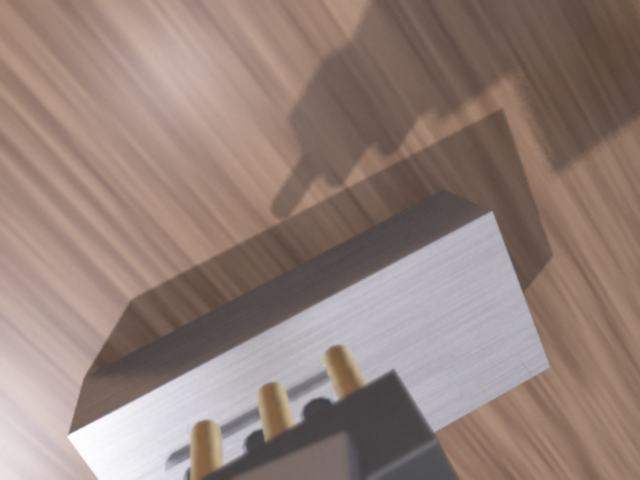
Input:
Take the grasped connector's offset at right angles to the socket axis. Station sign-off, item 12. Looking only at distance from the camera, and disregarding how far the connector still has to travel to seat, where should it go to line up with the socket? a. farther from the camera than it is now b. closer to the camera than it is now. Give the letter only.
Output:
a

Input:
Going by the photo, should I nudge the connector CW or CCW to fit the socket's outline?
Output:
Nudge it 3° CW.

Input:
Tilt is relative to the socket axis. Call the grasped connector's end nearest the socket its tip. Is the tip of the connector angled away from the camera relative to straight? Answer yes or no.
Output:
no

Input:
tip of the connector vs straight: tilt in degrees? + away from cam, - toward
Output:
-2°

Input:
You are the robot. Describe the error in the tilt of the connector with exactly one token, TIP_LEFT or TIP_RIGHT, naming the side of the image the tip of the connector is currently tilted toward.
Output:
TIP_RIGHT

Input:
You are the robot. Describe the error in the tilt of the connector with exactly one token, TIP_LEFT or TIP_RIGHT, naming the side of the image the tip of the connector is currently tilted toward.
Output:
TIP_RIGHT

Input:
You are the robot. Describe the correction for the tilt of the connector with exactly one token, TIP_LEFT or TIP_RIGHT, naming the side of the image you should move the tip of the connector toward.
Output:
TIP_LEFT
